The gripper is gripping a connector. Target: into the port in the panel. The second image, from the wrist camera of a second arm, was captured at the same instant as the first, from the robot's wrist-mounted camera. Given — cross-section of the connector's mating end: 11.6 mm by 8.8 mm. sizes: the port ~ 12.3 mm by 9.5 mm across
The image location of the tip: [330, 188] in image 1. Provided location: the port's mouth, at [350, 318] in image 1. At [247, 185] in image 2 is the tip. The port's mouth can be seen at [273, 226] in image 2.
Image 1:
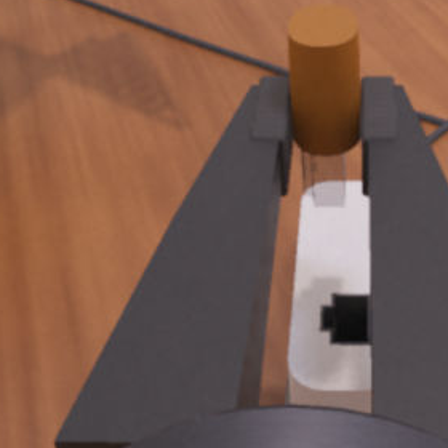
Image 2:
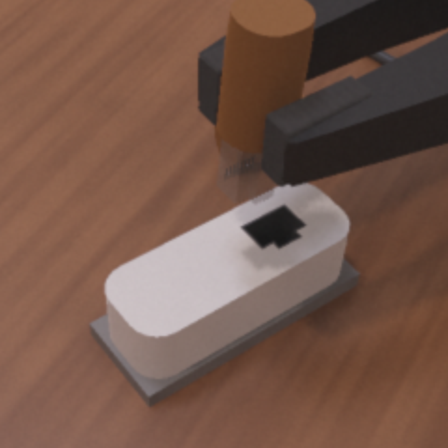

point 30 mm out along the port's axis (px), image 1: [349, 207]
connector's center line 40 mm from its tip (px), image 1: [323, 30]
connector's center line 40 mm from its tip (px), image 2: [272, 18]
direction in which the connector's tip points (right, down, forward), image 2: [-0.11, 0.62, 0.78]
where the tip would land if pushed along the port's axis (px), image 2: [241, 260]
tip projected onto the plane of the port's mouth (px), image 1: [332, 272]
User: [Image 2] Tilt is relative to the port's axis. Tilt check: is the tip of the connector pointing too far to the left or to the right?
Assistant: left
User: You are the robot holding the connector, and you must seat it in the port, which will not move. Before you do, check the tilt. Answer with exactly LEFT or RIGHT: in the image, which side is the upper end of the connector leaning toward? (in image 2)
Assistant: RIGHT
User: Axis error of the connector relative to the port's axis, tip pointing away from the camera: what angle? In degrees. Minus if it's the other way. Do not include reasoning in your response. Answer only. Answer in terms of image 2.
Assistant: -1
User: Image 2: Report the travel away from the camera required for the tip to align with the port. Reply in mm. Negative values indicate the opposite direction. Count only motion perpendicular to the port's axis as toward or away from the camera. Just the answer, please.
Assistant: 11.9
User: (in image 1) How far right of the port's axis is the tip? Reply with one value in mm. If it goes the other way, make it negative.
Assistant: -3.9
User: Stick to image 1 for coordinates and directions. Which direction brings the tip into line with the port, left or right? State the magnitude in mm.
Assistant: right, 3.9 mm
